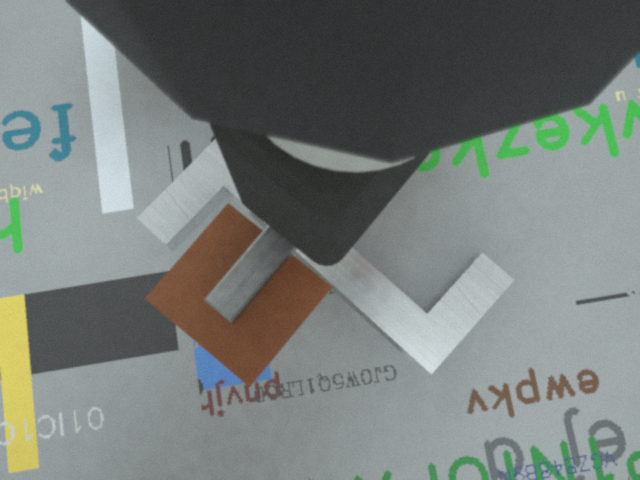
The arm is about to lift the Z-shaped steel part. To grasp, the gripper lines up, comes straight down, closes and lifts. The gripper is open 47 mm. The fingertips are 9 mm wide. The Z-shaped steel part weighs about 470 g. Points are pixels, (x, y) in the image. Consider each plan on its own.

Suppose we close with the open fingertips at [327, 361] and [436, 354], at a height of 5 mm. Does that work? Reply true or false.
false

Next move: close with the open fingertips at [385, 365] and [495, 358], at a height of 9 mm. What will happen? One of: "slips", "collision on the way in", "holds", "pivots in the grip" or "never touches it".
slips

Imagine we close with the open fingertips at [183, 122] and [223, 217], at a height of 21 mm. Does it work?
No

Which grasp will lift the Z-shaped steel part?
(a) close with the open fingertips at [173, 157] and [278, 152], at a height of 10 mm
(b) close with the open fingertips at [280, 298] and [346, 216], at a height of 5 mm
(b)

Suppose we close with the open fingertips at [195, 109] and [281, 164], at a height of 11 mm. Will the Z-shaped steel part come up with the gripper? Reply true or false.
false

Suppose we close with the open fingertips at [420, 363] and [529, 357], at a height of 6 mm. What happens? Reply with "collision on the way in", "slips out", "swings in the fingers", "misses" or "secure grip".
collision on the way in
